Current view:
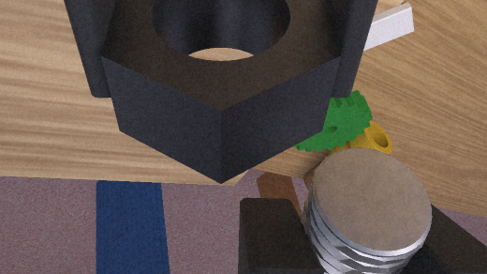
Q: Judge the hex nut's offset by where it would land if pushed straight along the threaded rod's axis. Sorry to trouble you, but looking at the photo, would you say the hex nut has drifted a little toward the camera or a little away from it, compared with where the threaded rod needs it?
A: away

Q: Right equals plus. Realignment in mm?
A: 22.7 mm

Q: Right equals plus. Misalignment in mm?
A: -22.7 mm

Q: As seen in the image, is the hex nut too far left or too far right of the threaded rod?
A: Too far left
